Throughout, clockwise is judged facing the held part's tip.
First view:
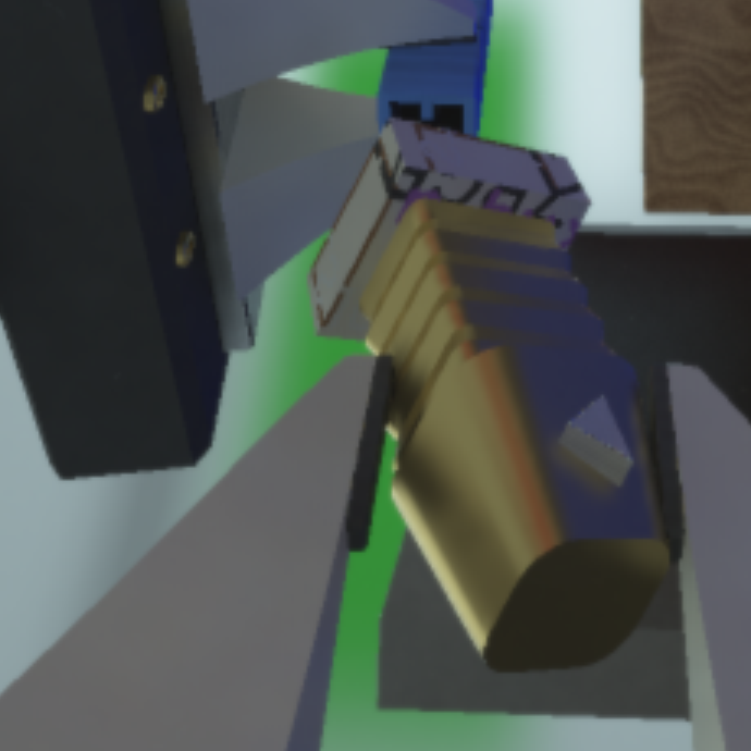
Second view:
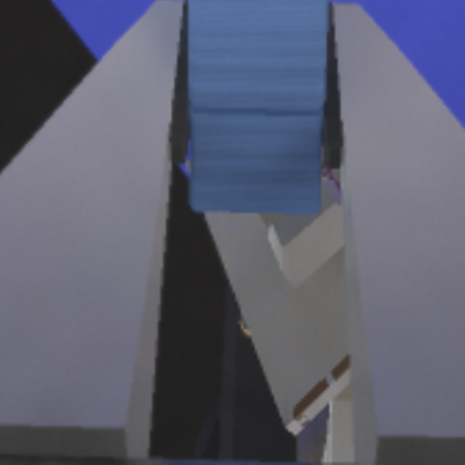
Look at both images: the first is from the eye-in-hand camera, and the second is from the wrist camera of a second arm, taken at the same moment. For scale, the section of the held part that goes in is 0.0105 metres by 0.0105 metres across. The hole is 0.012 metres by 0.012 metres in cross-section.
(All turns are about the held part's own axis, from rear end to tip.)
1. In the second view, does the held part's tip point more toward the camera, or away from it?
toward
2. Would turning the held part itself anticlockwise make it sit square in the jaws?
no
